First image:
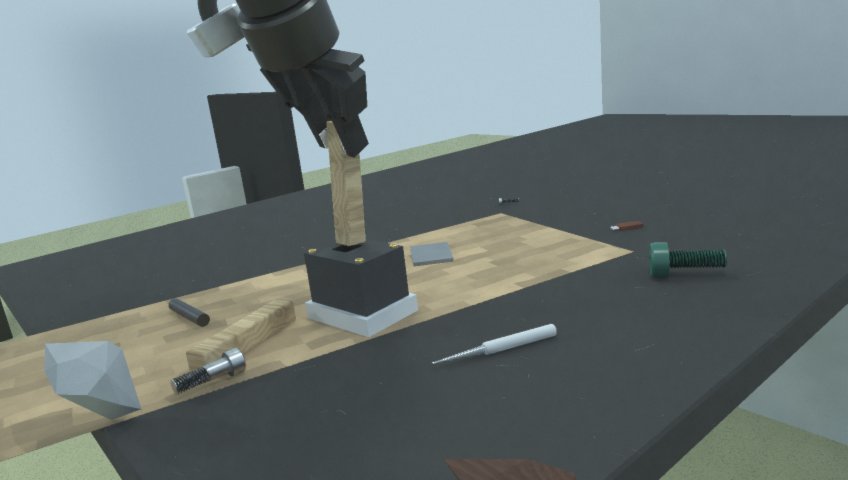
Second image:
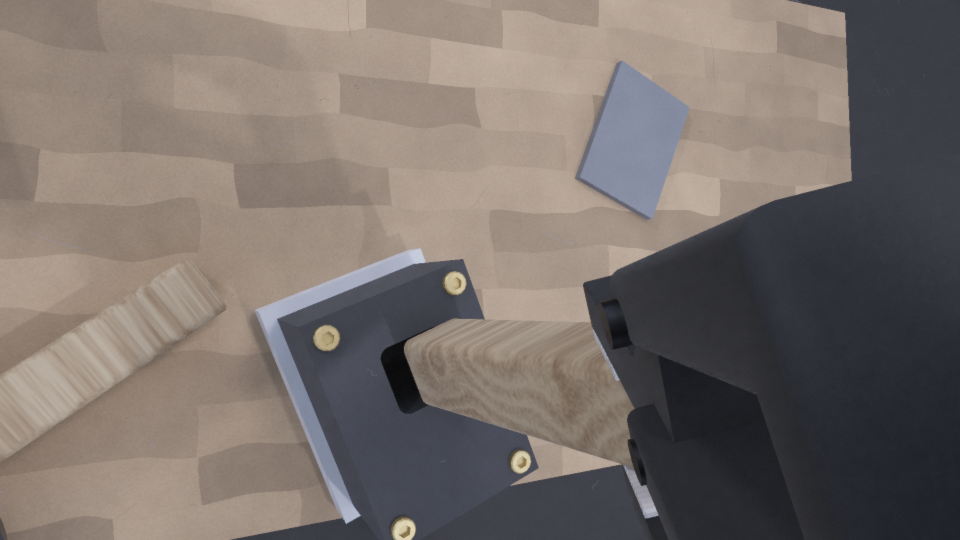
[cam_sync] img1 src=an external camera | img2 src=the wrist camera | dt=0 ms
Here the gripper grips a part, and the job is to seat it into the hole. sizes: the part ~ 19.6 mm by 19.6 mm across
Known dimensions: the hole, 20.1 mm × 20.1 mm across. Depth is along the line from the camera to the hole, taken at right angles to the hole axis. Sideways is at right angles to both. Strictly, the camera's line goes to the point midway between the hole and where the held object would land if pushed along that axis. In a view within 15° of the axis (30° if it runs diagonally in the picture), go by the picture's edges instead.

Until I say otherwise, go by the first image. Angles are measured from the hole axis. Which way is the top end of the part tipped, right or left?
It's tipped right.

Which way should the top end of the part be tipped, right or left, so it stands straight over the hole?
It should be tipped left.

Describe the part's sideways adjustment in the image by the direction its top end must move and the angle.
Left, 4°

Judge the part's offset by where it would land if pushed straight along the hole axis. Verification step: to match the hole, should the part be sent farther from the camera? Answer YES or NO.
NO

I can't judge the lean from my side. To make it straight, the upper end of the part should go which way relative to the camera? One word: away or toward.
toward

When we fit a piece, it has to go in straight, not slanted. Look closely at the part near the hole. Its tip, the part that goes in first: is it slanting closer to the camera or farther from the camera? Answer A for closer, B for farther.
A

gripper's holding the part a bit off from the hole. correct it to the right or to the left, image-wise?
to the left
